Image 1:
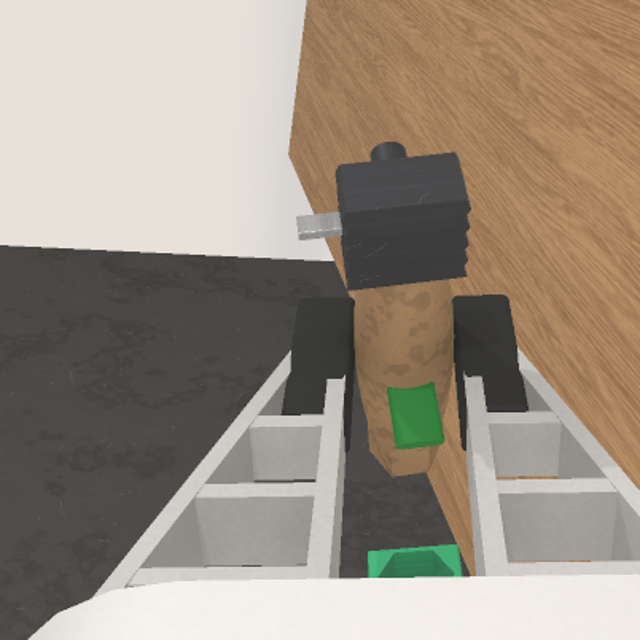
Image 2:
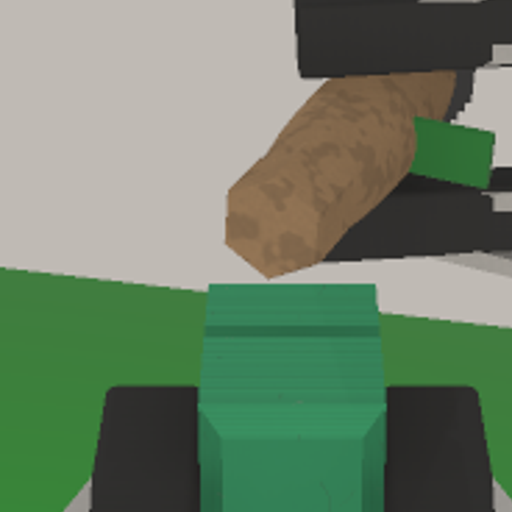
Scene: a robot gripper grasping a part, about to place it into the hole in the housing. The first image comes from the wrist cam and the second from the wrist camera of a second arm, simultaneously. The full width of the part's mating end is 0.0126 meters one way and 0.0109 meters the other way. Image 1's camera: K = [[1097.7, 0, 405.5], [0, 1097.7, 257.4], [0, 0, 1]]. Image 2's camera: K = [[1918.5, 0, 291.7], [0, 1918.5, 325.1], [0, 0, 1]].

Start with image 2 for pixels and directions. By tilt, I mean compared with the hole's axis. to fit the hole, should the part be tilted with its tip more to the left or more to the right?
right
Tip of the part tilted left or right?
Left
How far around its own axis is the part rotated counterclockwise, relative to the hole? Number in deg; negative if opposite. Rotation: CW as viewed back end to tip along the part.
+4
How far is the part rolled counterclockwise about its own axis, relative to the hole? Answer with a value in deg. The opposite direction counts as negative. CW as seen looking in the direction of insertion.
+4
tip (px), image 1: (405, 447)
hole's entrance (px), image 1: (415, 576)
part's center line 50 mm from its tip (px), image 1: (403, 269)
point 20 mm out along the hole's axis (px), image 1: (410, 495)
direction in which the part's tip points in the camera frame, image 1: [0.01, 0.63, 0.78]
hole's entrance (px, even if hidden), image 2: (292, 364)
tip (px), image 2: (270, 229)
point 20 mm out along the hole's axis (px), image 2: (292, 269)
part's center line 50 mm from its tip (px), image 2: (410, 79)
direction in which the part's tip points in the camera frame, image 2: [-0.35, 0.43, -0.83]
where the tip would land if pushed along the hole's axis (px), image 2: (267, 362)
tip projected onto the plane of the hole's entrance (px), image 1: (413, 567)
